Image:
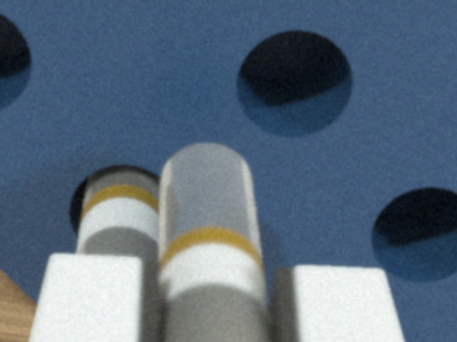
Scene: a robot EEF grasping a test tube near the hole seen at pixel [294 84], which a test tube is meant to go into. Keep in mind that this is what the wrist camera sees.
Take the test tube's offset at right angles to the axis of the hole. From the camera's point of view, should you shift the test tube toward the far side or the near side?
The near side

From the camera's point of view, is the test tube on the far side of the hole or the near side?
The far side

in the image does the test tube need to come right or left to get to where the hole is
right

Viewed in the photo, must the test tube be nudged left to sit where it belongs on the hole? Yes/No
No

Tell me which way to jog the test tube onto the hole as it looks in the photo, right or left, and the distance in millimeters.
Right, 10.7 millimeters
